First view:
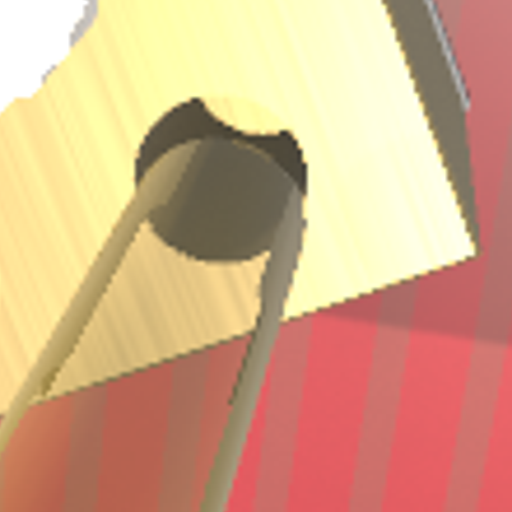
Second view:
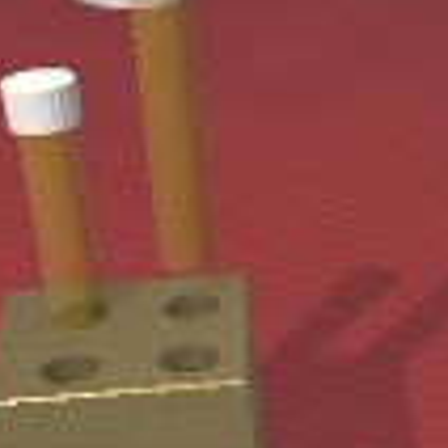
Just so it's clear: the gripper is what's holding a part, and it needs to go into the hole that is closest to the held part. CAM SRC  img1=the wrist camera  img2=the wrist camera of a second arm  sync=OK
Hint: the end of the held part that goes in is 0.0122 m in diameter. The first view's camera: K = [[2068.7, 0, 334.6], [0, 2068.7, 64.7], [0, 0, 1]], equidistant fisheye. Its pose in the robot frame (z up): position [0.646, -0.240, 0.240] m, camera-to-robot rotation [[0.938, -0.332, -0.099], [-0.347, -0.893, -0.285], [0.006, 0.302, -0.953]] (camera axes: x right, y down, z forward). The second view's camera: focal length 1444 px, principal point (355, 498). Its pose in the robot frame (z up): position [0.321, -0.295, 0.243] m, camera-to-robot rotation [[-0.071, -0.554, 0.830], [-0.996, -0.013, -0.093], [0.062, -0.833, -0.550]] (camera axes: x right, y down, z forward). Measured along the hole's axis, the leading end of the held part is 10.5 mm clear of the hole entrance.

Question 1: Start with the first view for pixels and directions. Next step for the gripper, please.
Tilt the part's back end 3.4° toward the viewer, pivoting on its tip. Move the part 1 mm to the left. Then slide it straight in.
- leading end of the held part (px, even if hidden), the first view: (220, 218)
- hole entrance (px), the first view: (220, 180)
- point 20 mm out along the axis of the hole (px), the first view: (193, 256)
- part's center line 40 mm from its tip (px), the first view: (116, 458)
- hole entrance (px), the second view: (192, 306)
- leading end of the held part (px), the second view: (188, 261)
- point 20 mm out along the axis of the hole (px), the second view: (181, 223)
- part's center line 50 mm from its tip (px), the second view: (164, 40)
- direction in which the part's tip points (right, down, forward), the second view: [0.03, 0.80, 0.60]
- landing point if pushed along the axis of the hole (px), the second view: (193, 304)
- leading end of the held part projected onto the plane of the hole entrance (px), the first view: (233, 180)
